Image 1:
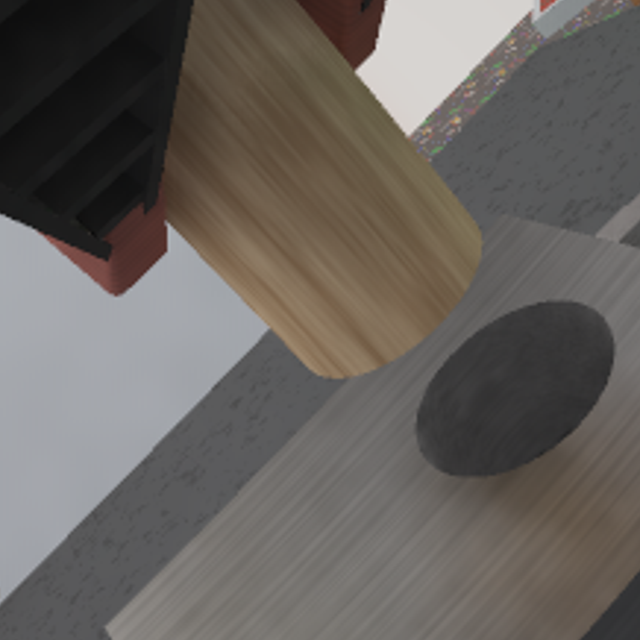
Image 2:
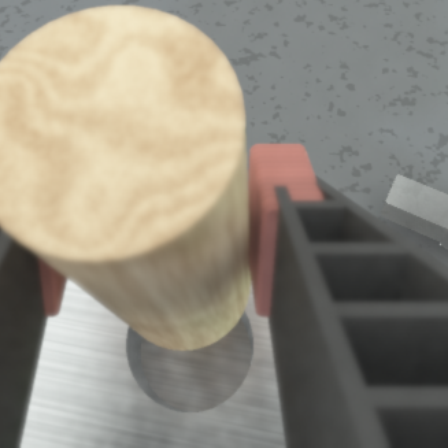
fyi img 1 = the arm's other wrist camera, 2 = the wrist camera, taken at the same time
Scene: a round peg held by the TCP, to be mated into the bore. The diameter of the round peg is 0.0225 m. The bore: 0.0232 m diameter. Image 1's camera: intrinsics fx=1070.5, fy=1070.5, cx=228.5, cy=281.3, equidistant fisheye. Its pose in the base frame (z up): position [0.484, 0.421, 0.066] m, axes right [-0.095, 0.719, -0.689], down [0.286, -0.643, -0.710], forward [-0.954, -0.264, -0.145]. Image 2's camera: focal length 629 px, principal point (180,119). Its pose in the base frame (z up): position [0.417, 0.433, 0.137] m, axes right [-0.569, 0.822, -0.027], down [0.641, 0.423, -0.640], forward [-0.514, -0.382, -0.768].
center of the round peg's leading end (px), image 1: (388,291)
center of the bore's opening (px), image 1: (512,384)
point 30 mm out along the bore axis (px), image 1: (345,167)
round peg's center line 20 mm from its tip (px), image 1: (265,150)
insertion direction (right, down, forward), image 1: [0.61, 0.68, 0.40]
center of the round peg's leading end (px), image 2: (183,279)
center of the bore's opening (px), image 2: (189,342)
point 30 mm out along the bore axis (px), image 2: (174,321)
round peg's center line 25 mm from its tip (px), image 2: (163,240)
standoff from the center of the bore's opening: 0.0131 m
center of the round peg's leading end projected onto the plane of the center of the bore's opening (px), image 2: (188,292)
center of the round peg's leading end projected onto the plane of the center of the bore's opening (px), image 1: (454,374)
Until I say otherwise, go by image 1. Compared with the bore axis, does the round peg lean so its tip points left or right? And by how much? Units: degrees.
2° right
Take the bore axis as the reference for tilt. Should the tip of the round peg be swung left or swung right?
It should be swung left.
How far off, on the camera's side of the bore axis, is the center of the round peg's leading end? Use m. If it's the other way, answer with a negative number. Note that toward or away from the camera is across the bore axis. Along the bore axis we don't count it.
-0.0078
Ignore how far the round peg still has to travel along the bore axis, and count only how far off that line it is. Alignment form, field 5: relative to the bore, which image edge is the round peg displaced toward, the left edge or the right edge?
Left edge
